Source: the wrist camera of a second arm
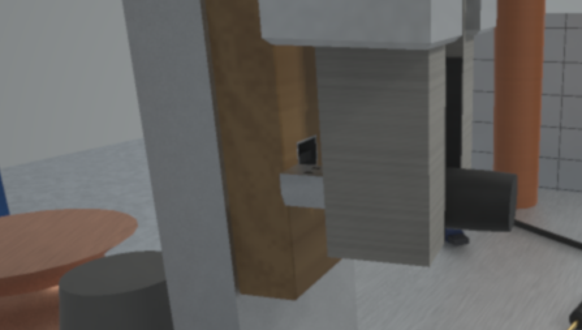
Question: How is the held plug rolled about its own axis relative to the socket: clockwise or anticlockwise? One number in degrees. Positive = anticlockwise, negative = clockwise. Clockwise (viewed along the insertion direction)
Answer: 1
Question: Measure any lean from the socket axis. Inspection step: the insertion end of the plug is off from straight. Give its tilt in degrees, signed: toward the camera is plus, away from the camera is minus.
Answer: 2°
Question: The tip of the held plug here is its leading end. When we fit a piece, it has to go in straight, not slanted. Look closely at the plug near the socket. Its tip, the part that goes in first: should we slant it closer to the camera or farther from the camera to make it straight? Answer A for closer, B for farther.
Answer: B
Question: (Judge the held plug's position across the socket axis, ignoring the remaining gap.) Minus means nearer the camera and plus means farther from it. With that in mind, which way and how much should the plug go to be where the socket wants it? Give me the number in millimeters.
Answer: +8.4 mm
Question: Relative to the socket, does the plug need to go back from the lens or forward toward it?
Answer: Back from the lens, 8.4 mm.
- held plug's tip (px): [288, 185]
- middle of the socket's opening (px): [307, 157]
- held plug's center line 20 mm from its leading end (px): [377, 192]
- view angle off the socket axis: 63°
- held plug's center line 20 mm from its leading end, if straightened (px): [376, 191]
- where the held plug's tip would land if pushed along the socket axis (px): [287, 184]
